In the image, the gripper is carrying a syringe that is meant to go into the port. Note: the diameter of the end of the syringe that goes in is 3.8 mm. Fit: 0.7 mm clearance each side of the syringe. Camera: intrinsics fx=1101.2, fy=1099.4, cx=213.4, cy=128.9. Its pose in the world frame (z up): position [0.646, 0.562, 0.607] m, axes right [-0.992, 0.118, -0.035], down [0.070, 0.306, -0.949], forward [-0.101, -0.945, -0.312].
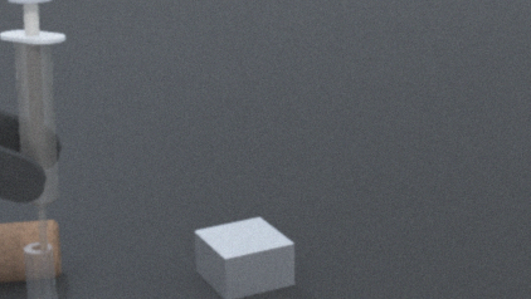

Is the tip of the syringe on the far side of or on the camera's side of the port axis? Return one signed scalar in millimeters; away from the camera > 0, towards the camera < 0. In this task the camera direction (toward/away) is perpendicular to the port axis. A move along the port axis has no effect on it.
-3.0

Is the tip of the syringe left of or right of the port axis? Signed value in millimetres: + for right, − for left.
2.4

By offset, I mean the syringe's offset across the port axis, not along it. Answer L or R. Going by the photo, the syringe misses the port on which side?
R

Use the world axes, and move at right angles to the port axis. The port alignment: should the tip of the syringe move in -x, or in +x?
+x

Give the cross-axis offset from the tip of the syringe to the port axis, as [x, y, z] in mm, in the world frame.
[2.6, -2.8, 0.0]

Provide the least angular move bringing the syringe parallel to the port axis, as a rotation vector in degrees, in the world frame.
[-3, 2, 0]

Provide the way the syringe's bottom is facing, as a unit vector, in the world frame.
[0.03, 0.06, -1.00]

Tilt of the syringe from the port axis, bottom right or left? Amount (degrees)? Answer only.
Left, 1.9°

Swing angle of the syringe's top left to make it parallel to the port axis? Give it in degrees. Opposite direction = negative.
1.9

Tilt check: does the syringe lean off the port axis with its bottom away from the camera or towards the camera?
Towards

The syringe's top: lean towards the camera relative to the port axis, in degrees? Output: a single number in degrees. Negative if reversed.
-3.1

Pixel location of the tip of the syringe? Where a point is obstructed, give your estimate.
[44, 249]

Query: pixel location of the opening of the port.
[37, 247]

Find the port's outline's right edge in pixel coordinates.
[44, 247]

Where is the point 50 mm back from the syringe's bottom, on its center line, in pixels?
[37, 130]

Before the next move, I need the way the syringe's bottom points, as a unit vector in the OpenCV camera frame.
[0.01, 0.97, 0.25]

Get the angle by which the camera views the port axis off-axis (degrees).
66.4°

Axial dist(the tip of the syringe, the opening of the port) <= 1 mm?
Yes

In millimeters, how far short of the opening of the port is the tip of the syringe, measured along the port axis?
0.2 mm

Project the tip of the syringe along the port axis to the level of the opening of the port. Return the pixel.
[44, 250]
